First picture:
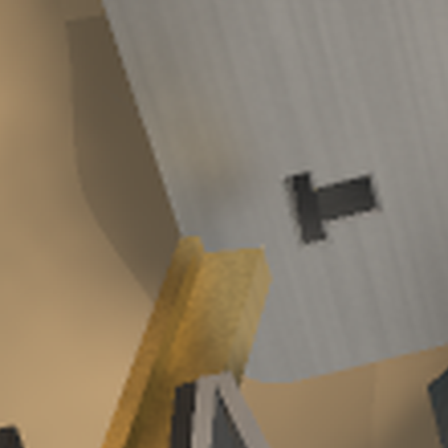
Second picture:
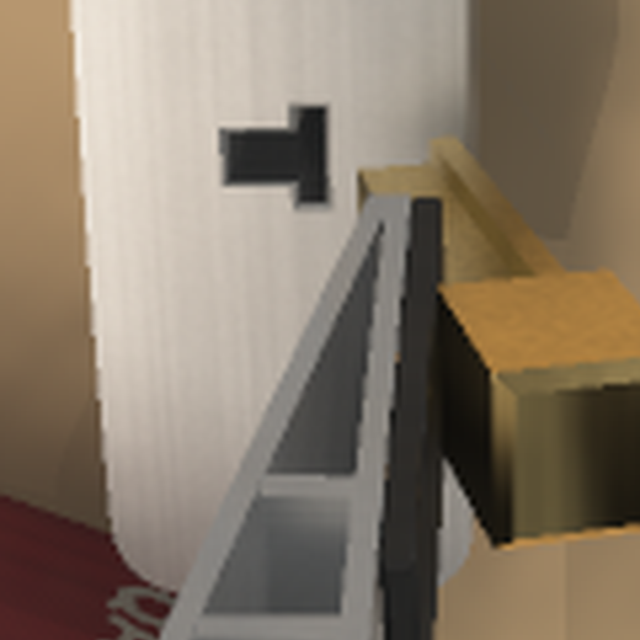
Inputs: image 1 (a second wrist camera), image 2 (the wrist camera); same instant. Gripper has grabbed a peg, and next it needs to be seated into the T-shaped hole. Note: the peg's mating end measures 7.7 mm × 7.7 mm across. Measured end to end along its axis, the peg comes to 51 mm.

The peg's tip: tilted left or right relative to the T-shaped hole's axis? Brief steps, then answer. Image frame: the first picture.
Tip at (228, 266)
10 mm back along its center line: (206, 332)
If it were straight, that would be at (235, 328)
The difference has a component of 28.8 px left
At about 11.06 px/mm, that's 28.8 / 11.06 = 2.6 mm
Its tail end leans asin(2.6 / 10) = 15° that way, so its tip points right
Answer: Right

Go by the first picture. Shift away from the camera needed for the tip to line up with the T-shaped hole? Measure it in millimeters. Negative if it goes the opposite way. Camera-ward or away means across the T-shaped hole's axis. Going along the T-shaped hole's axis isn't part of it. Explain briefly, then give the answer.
The first picture: tip at (228, 266), T-shaped hole at (334, 204)
The second picture: tip at (407, 188), T-shaped hole at (275, 157)
Let g be the gap along the axis, d the offset away from the first picture's camera, and s the offset to the right in the first picture
s ≈ -11.0 mm
In the first picture it looks 3.7 mm out along the axis: 0.54 g + 0.84 d + 0.05 s = 3.7
In the second picture it looks -1.8 mm out along the axis: 0.31 g - 0.9 d + 0.29 s = -1.8
Solving: g = 6.7 mm, d = 0.8 mm
Answer: -0.8
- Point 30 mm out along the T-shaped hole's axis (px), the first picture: (373, 395)
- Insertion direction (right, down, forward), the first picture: [-0.07, -0.59, 0.81]
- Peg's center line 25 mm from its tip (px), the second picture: (483, 299)
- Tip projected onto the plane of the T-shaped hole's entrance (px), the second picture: (412, 162)
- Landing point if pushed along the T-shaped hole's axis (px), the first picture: (224, 228)
